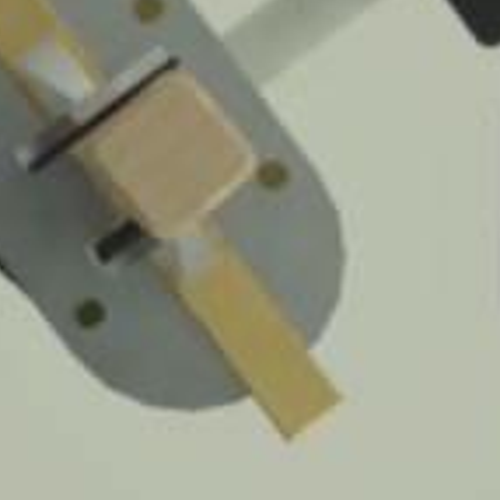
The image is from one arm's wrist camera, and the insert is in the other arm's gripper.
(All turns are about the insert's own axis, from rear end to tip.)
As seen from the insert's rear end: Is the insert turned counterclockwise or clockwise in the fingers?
clockwise
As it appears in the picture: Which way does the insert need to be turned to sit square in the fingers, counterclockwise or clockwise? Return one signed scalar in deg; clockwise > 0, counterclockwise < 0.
4.3
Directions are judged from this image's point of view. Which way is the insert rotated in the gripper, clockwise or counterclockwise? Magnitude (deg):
4.3° counterclockwise
